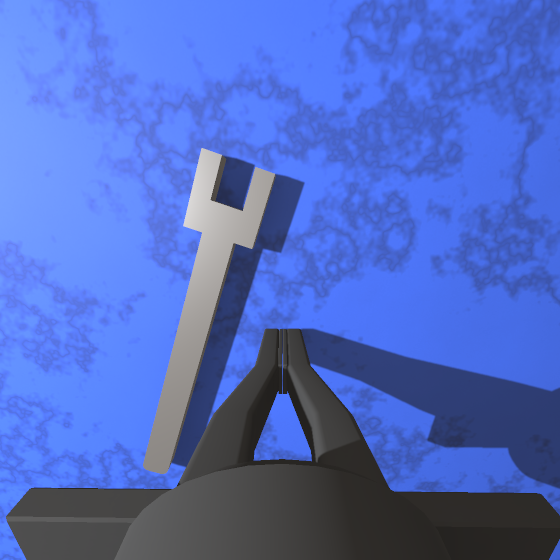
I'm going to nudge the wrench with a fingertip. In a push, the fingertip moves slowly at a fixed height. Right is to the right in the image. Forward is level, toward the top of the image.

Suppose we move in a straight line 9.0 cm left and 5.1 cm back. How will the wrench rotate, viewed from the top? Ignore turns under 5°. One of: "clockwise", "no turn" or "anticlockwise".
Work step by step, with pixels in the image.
The push goes from (282, 341) to (119, 424).
In the image, it goes mostly left.
The center of mass is at (196, 323).
The push's line passes below the center of mass.
Pushing left, below the center of mass, turns it clockwise.
Answer: clockwise

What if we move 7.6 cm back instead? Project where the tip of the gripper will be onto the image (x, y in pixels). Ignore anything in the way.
(282, 461)
